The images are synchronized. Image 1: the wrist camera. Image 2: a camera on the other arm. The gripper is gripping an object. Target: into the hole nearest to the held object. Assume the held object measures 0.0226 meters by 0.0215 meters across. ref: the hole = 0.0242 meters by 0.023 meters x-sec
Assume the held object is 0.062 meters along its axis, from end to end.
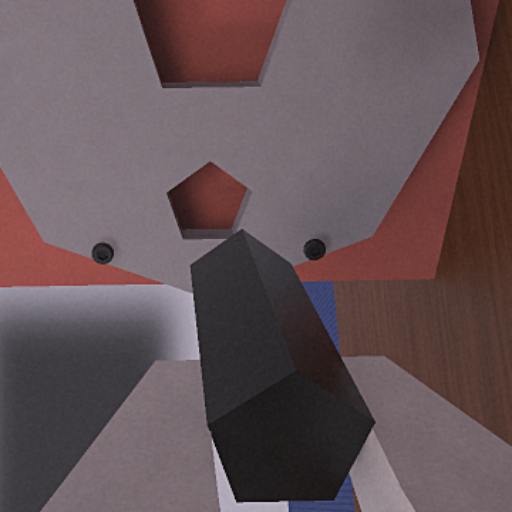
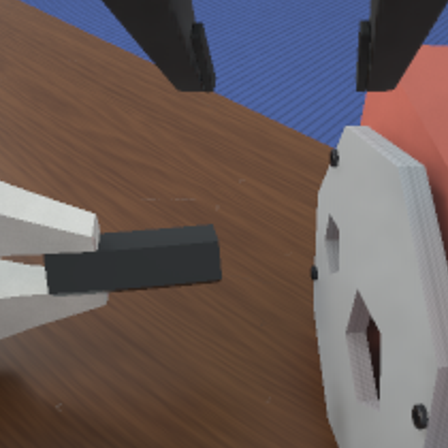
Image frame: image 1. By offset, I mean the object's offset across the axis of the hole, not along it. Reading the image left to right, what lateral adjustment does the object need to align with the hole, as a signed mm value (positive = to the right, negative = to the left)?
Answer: -4 mm

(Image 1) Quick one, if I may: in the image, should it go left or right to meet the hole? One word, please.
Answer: left

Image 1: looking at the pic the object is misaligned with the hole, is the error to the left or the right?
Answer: to the right

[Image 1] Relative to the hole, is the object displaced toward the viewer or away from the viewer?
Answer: Away from the viewer

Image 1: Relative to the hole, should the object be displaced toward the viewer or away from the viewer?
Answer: Toward the viewer

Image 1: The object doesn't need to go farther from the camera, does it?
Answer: No, it doesn't.

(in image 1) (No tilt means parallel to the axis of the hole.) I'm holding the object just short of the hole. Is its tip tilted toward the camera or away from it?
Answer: Away from the camera.
